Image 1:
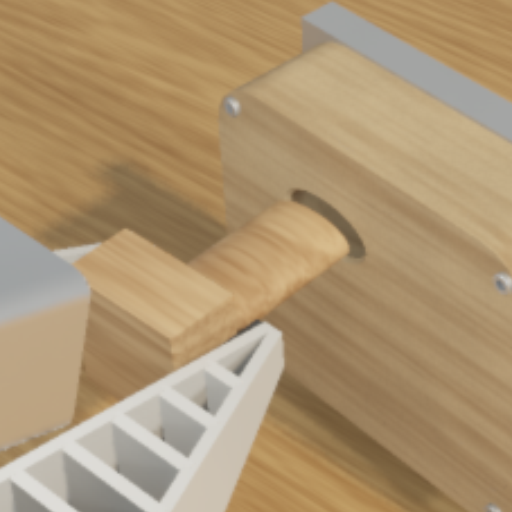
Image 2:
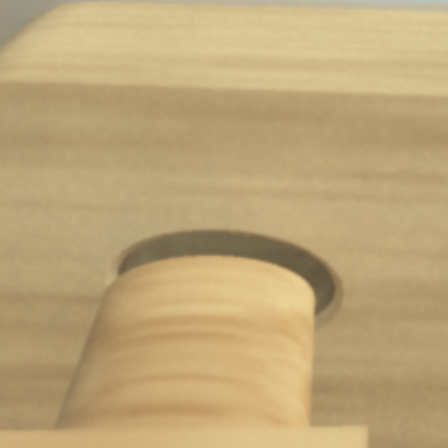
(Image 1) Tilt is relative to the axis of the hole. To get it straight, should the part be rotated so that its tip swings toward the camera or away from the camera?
Toward the camera
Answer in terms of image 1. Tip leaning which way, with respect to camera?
Away from the camera.
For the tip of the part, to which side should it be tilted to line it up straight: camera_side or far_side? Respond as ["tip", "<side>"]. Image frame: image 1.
["tip", "camera_side"]
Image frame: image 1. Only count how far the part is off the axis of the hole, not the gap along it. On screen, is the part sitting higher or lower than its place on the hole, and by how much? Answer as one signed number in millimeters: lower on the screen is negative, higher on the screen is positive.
+1.0 mm
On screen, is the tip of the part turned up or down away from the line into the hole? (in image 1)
up
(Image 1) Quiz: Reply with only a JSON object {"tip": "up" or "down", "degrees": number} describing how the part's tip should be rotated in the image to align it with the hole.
{"tip": "down", "degrees": 4}
